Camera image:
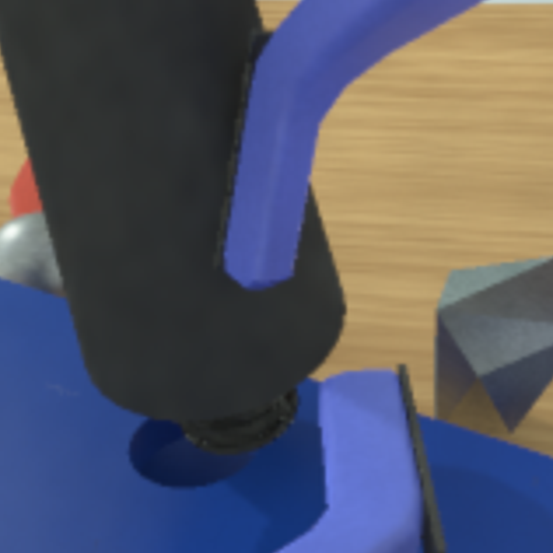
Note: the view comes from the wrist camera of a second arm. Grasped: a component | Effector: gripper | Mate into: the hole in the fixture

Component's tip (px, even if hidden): (239, 412)
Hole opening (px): (195, 441)
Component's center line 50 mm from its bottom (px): (144, 76)
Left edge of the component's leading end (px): (185, 426)
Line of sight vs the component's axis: 45 deg
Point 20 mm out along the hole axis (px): (171, 317)
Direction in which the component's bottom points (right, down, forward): [0.12, 0.74, 0.66]
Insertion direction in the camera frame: [0.06, 0.81, 0.58]
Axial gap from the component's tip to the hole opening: 3.6 mm
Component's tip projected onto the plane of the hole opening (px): (243, 433)
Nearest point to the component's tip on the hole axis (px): (191, 420)

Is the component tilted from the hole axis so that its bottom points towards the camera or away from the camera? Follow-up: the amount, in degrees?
Away, 5 deg

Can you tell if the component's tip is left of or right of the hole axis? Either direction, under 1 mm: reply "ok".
Right

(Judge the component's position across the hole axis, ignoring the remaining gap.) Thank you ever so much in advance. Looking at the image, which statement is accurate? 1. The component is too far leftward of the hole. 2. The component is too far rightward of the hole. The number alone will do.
2

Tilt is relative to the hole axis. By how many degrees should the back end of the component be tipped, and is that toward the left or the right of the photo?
5°, toward the right.
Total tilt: 7 deg
